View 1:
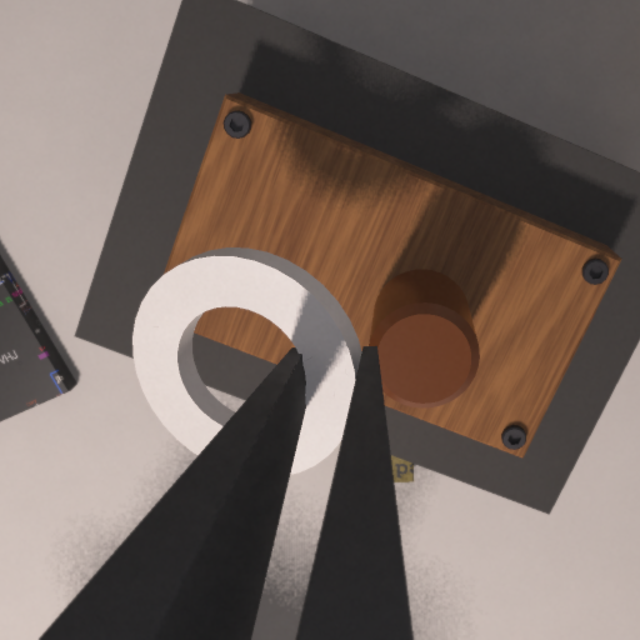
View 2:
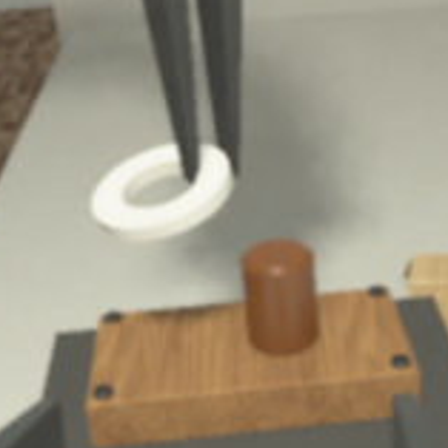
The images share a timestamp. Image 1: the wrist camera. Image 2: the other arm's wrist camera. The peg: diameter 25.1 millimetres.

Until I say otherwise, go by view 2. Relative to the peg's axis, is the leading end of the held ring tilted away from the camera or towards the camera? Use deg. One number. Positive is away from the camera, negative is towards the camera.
10
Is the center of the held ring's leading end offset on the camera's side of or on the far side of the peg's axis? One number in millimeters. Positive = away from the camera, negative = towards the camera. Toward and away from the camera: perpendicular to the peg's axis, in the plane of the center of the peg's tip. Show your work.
View 2: leading end at (165,197), peg at (276,252)
View 1: leading end at (253,359), peg at (424,359)
Let g be the gap along the axis, d the offset away from view 2's camera, and s the offset to the right in view 2
s ≈ -33.7 mm
In view 2 it looks 20.2 mm out along the axis: 0.9 g + 0.43 d + 0.02 s = 20.2
In view 1 it looks -1.7 mm out along the axis: 0.35 g - 0.85 d + 0.39 s = -1.7
Solving: g = 24.8 mm, d = -3.3 mm
Final answer: -3.3
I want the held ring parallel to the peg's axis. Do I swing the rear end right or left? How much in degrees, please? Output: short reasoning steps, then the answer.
Leading end at (165,197)
10 mm back along its center line: (154,171)
If it were straight, that would be at (161,167)
The difference has a component of 7.0 px left
At about 3.26 px/mm, that's 7.0 / 3.26 = 2.1 mm
Its rear end leans asin(2.1 / 10) = 12° that way, so its leading end points right
Final answer: Right, 12°
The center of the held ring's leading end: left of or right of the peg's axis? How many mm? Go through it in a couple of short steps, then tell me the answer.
Leading end at (165,197), peg at (276,252)
Gap along the axis ≈ 24.8 mm
Pushed straight on, it lands at (174,267)
Its miss has a component of 102.8 px left
Scale that way ≈ 3.05 px/mm
Offset = 102.8 / 3.05 = 33.7 mm
Final answer: Left, 33.7 mm
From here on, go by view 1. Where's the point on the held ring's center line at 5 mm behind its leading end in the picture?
(241,371)
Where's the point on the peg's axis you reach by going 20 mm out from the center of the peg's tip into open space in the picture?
(426,395)
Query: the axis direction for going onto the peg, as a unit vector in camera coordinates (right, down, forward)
[0.00, -0.26, 0.97]
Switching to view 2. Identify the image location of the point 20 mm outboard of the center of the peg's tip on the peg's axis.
(272,197)
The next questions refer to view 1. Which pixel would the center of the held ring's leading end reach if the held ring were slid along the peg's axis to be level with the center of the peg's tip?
(274,319)
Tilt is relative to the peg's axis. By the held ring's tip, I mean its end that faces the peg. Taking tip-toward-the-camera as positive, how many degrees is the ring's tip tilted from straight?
8 degrees
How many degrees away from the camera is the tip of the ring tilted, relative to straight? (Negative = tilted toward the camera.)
-8°
